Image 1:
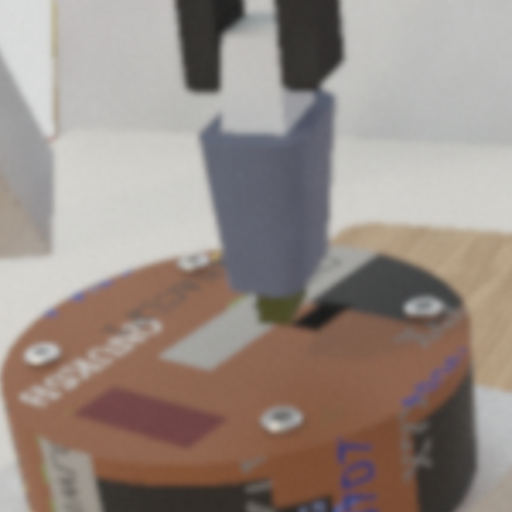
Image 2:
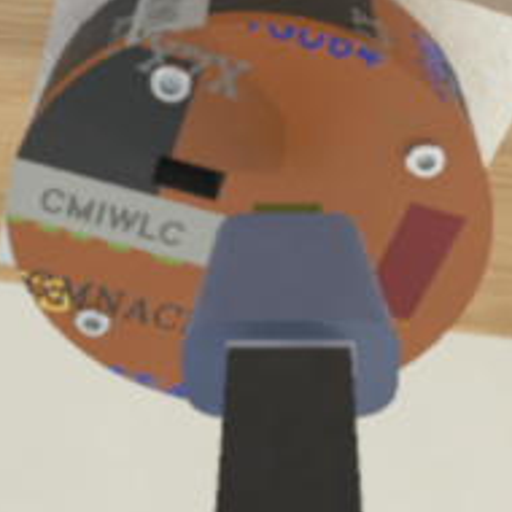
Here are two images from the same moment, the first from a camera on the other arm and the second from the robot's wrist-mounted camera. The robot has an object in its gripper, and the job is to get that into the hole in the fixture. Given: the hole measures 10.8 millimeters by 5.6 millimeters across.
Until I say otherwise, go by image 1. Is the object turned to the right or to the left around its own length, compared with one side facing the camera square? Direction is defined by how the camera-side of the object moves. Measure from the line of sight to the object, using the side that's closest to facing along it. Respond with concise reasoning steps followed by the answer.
Across its tip, its midline runs from (268, 309) to (297, 311)
Square to the camera, that would run from (267, 311) to (298, 309)
So it's rolled about 19° to the left
=> left

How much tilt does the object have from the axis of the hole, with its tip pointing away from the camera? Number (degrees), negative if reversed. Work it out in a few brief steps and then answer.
Tip at (282, 310)
30 mm back along its center line: (270, 138)
If it were straight, that would be at (262, 136)
The difference has a component of 2.0 px nearer to the camera
At about 2.0 px/mm, that's 2.0 / 2.0 = 1.0 mm
Its tail end leans asin(1.0 / 30) = 2° that way, so its tip points further from the camera
=> 2

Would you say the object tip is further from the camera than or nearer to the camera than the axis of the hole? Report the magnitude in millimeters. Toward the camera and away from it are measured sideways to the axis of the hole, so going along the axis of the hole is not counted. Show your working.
Image 1: tip at (282, 310), hole at (320, 315)
Image 2: tip at (287, 216), hole at (188, 178)
Let g be the gap along the axis, d the offset away from image 1's camera, and s the offset to the right in image 1
s ≈ -6.3 mm
In image 1 it looks 1.4 mm out along the axis: 0.9 g + 0.43 d + 0.01 s = 1.4
In image 2 it looks 16.1 mm across the axis (right is positive): -0.87 d - 0.49 s = 16.1
Solving: g = 8.8 mm, d = -15.0 mm
=> nearer, 15.0 mm

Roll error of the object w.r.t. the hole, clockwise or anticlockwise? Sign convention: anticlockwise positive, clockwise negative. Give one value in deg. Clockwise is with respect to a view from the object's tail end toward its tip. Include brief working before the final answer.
Across its tip, its midline runs from (268, 309) to (297, 311)
Matched to the hole, that would run from (270, 307) to (295, 313)
So it's rolled about 19° anticlockwise
=> 19

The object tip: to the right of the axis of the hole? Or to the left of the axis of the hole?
left

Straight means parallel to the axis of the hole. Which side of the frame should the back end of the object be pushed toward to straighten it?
Left

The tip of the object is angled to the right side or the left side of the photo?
It is angled to the left side.

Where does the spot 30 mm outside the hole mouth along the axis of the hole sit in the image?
(303, 154)

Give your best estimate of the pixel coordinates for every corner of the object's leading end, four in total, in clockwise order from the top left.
(277, 296), (305, 298), (288, 325), (259, 323)

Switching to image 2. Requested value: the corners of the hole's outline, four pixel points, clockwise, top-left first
(160, 155), (224, 174), (214, 200), (151, 182)

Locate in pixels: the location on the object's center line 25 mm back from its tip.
(289, 324)

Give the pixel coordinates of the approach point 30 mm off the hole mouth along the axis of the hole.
(168, 305)

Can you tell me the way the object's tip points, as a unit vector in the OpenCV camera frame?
[-0.01, -0.50, 0.87]

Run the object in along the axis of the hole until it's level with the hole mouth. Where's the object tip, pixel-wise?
(287, 183)

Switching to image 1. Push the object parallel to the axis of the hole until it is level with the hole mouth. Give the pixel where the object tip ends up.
(288, 358)
